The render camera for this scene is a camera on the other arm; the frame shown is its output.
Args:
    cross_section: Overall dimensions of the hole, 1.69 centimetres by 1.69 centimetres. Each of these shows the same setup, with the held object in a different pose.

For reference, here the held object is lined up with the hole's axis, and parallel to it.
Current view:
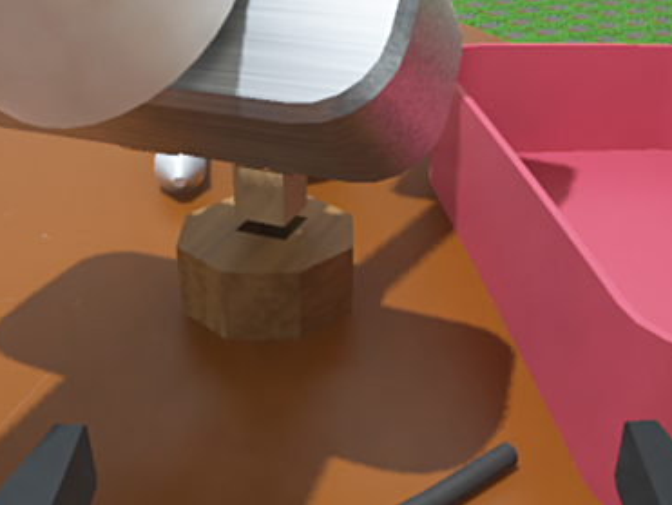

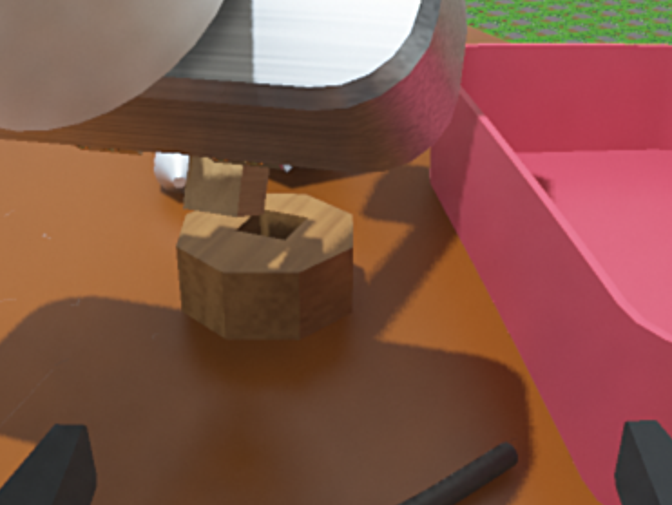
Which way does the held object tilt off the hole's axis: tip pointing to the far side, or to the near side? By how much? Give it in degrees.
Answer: Near side, 19°
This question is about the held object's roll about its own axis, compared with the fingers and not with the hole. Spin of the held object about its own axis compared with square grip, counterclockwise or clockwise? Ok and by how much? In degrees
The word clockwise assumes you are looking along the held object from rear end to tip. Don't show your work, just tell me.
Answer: Clockwise, 7°
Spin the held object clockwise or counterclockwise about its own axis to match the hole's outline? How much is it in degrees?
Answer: 0°
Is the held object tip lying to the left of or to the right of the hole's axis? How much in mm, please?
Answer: Left, 14 mm

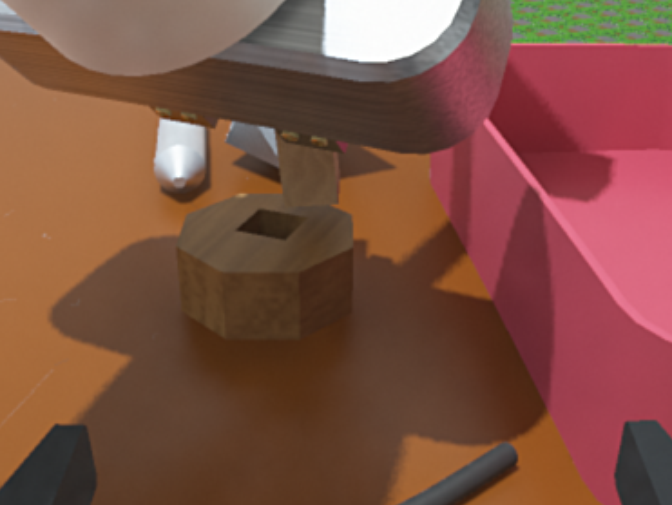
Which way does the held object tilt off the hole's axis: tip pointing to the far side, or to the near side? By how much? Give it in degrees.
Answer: Far side, 3°
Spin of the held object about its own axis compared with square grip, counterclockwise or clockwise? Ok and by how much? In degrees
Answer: Counterclockwise, 21°
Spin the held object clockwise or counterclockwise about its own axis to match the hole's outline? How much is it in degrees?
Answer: Clockwise, 20°
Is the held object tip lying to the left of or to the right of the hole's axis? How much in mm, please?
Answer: Right, 13 mm

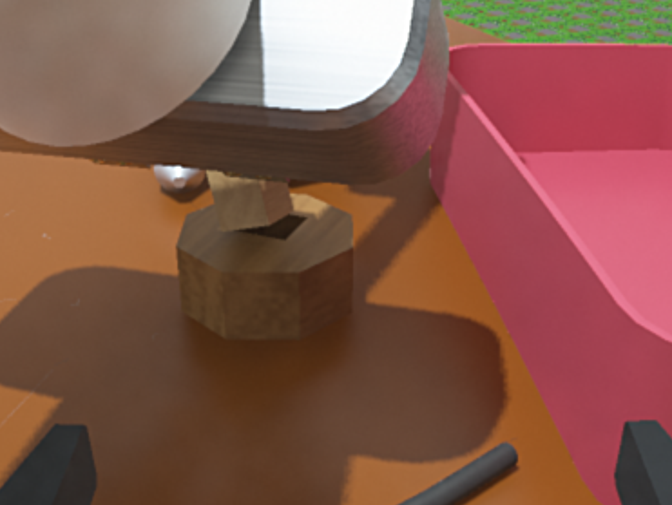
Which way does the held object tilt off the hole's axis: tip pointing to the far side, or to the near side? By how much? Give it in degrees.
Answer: Near side, 16°
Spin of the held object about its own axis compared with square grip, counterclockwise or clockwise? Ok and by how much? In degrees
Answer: Clockwise, 9°
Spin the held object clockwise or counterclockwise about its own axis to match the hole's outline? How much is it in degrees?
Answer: Clockwise, 1°
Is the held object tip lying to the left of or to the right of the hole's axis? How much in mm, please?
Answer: Left, 4 mm

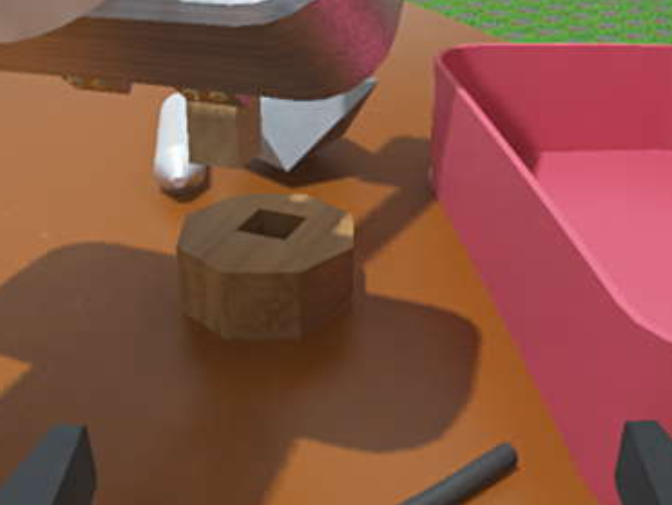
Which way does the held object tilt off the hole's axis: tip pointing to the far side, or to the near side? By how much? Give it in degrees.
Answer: Near side, 4°
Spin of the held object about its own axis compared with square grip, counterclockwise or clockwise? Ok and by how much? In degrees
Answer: 0°
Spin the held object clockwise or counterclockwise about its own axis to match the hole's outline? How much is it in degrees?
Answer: Clockwise, 2°
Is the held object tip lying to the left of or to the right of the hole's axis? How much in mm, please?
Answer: Left, 13 mm
